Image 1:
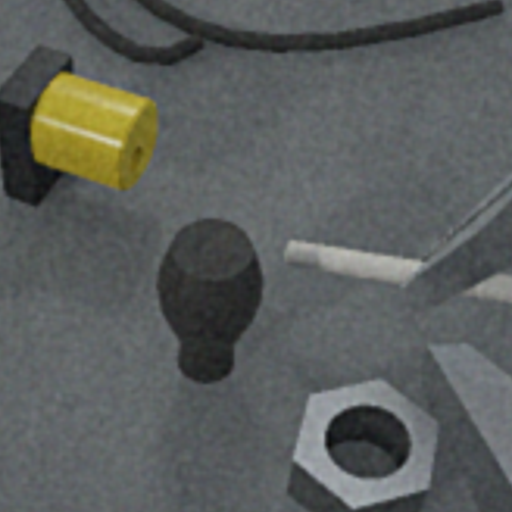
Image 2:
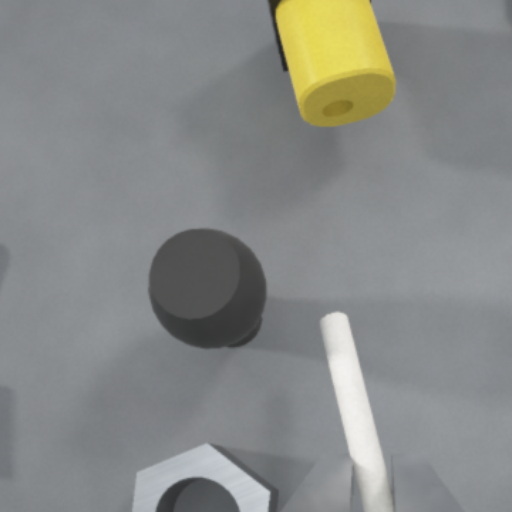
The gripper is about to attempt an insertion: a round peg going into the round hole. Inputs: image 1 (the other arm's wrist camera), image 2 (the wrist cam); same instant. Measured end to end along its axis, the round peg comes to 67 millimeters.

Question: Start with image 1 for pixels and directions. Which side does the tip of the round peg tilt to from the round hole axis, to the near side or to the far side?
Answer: Far side
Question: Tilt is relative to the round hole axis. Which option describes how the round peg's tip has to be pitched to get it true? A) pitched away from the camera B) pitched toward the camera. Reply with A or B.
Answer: B
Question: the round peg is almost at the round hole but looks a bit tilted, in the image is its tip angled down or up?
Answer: its tip is angled down.
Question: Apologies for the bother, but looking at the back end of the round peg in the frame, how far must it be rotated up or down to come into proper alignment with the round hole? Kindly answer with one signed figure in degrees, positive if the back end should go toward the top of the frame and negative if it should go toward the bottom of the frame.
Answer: -8.8°
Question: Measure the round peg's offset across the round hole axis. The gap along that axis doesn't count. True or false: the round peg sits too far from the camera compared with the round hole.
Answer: False
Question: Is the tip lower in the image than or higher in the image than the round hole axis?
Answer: Lower
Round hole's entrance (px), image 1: (135, 159)
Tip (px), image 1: (288, 252)
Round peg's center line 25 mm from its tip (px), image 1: (379, 267)
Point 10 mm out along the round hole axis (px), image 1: (168, 170)
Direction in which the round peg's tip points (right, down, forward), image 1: [-0.87, -0.12, 0.48]
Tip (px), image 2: (333, 318)
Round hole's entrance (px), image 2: (337, 108)
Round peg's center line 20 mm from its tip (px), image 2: (352, 399)
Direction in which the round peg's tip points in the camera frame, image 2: [-0.23, -0.87, 0.44]
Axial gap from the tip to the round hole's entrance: 51 mm
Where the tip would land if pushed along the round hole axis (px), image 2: (282, 122)
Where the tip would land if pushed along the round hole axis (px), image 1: (113, 191)
